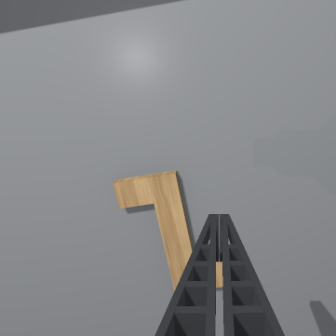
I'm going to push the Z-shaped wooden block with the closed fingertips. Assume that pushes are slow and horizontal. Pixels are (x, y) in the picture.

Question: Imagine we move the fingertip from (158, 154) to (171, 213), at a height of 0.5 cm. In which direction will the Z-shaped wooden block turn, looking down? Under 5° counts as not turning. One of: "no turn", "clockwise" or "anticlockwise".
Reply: no turn
